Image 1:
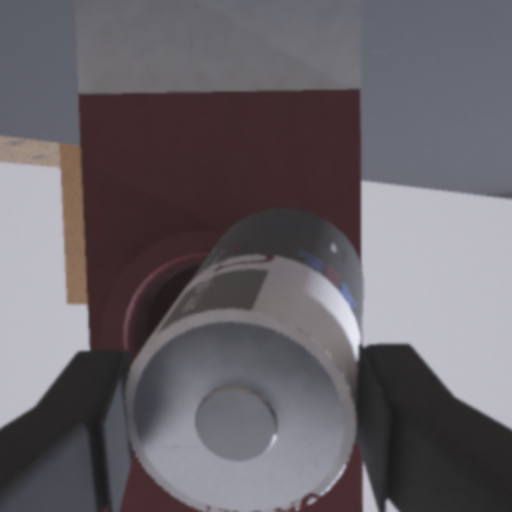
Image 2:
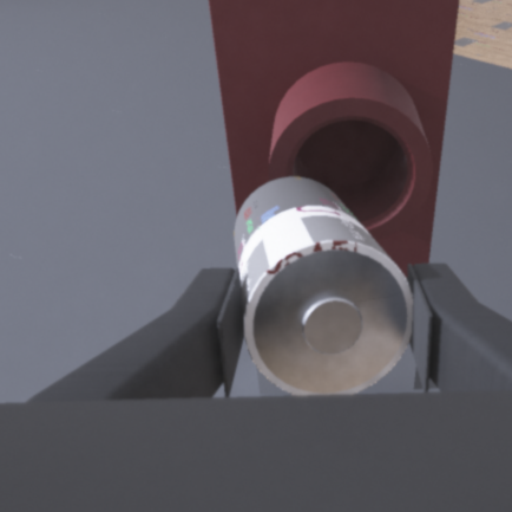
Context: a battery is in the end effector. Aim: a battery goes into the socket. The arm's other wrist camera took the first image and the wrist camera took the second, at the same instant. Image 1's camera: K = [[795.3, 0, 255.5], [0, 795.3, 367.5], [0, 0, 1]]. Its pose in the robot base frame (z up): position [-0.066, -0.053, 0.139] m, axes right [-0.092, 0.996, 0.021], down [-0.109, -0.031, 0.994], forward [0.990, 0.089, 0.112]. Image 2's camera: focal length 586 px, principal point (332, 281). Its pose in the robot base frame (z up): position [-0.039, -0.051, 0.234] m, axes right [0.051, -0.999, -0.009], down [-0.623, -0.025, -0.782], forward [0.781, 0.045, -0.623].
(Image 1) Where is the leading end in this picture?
(284, 286)
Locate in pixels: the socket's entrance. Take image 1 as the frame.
(207, 337)
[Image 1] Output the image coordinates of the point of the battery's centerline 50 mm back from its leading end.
(248, 388)
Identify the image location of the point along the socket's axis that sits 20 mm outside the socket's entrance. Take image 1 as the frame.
(202, 344)
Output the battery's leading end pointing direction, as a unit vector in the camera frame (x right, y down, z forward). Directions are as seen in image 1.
[0.14, -0.40, 0.90]
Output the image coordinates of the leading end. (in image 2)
(292, 234)
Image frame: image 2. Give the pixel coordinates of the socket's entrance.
(350, 178)
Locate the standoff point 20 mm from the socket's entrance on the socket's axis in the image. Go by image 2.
(354, 215)
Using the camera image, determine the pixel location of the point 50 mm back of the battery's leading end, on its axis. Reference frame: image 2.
(322, 302)
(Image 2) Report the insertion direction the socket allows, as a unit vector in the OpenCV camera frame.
[-0.03, -0.62, 0.78]
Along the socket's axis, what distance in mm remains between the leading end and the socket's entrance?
11.9 mm
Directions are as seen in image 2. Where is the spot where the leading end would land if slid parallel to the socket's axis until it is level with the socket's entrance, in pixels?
(293, 212)
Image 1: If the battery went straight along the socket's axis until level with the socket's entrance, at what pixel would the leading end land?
(281, 285)
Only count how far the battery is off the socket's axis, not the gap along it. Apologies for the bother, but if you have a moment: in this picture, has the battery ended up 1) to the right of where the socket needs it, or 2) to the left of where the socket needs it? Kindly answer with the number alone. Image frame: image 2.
2
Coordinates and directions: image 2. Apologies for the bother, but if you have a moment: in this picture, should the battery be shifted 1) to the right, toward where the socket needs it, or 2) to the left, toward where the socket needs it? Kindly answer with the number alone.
1
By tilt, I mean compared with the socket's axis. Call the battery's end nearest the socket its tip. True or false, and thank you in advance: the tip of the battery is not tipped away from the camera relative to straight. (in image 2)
False
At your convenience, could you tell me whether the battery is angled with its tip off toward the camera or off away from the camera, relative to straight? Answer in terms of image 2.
Away
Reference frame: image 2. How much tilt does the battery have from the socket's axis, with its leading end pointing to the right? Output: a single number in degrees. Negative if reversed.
-9
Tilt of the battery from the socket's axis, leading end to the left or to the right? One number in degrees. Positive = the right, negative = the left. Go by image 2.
-9
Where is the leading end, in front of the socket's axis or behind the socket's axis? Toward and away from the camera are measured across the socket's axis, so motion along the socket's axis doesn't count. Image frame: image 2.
behind
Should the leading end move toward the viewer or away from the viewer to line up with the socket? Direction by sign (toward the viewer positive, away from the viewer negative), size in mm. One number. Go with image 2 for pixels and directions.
11.1
